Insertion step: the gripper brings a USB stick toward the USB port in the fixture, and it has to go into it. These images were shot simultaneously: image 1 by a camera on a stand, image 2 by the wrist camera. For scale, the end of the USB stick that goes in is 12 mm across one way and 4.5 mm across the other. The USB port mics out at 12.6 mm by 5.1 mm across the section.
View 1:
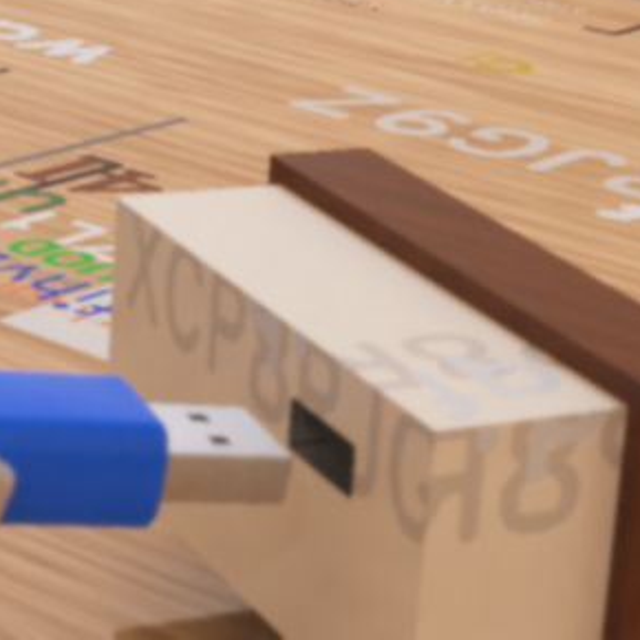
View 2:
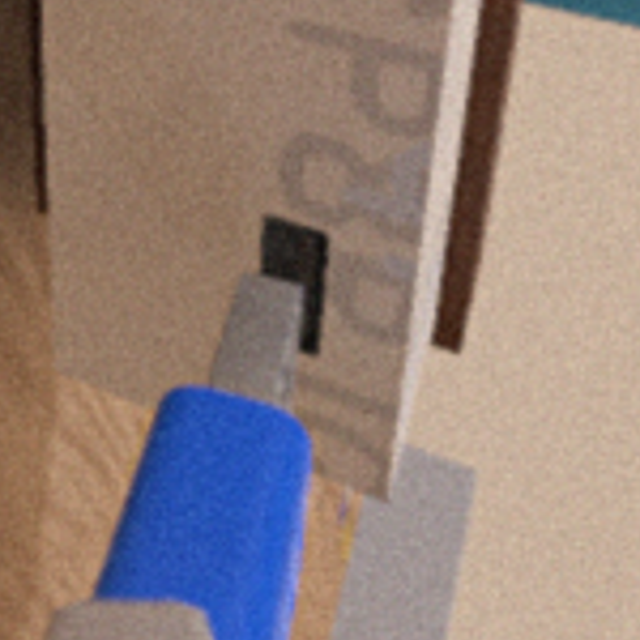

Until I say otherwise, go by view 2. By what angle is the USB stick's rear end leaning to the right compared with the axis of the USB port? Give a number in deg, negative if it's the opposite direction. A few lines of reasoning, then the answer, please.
Leading end at (266, 344)
10 mm back along its center line: (236, 459)
If it were straight, that would be at (217, 463)
The difference has a component of 16.4 px to the right
At about 16.46 px/mm, that's 16.4 / 16.46 = 1.0 mm
Its rear end leans asin(1.0 / 10) = 6° that way, so its leading end points to the left
Answer: 6
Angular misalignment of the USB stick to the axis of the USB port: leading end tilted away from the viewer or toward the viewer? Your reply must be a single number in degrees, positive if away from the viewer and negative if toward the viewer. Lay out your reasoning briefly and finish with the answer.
If it were straight, the USB stick would be seen about 50° from end-on
It's seen about 44° from end-on
Its rear end leans 50 - 44 = 6° toward the viewer, so its leading end points away from the viewer
Answer: 6
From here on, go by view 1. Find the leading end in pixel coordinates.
(263, 455)
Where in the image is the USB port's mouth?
(320, 446)
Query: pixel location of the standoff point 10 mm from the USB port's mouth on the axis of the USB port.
(219, 459)
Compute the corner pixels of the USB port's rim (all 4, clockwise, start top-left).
(291, 394), (356, 446), (351, 501), (287, 447)
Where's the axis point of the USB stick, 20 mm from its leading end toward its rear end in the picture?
(48, 447)
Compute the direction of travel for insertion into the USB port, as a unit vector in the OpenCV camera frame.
[0.89, -0.05, 0.45]
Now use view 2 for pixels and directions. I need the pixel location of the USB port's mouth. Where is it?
(291, 287)
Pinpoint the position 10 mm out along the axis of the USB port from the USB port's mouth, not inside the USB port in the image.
(248, 393)
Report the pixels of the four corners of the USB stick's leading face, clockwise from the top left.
(240, 268), (304, 284), (291, 417), (230, 401)
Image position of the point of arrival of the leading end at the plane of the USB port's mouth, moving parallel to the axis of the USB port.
(289, 287)
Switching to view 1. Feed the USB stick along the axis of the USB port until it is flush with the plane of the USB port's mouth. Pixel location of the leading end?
(320, 448)
